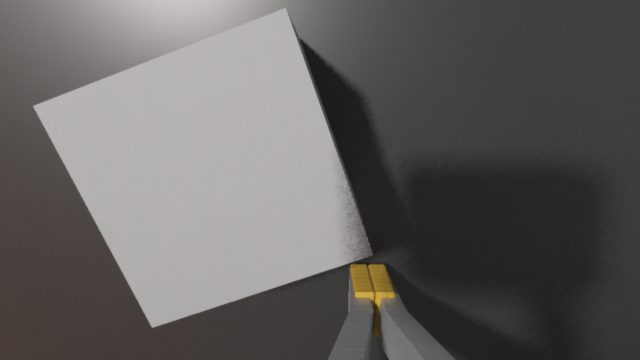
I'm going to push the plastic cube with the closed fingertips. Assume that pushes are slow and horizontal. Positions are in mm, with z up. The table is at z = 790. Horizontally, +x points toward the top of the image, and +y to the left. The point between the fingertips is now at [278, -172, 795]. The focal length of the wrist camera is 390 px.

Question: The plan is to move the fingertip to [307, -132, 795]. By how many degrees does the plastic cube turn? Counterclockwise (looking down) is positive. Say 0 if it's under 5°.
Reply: -25

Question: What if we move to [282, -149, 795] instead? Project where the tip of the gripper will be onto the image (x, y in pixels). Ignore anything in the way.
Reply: [296, 273]
